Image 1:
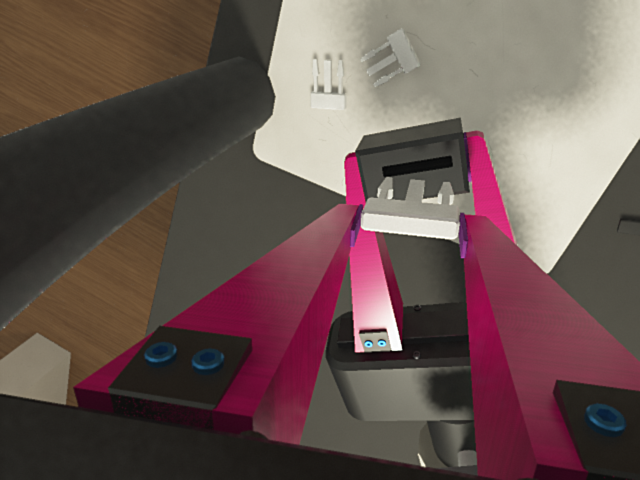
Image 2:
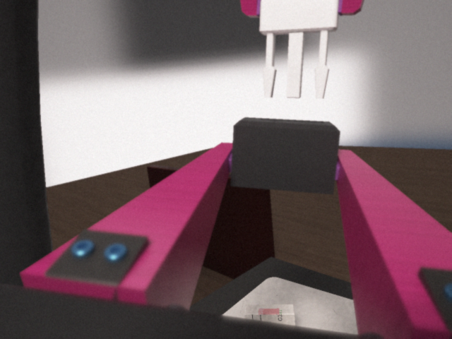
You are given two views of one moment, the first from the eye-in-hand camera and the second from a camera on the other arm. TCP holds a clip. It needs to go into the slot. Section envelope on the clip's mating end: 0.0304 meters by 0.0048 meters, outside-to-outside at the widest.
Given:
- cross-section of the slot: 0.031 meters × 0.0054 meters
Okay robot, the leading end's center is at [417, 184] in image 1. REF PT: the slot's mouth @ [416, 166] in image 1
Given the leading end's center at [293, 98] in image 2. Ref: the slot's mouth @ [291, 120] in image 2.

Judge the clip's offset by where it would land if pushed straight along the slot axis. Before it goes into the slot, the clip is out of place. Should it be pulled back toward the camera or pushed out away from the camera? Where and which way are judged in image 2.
Pushed out

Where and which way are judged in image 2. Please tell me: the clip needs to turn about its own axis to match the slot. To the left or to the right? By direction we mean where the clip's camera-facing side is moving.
right
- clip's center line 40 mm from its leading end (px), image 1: [409, 221]
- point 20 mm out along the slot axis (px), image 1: [414, 181]
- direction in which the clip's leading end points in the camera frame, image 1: [0.24, -0.44, 0.87]
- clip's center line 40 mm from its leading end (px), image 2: [298, 6]
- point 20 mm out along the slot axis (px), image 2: [295, 78]
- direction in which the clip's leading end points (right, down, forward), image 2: [-0.01, 0.97, 0.23]
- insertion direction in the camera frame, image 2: [-0.04, 0.97, 0.24]
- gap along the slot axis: 10.9 mm
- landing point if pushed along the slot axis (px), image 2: [291, 121]
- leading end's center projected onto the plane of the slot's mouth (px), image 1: [418, 176]
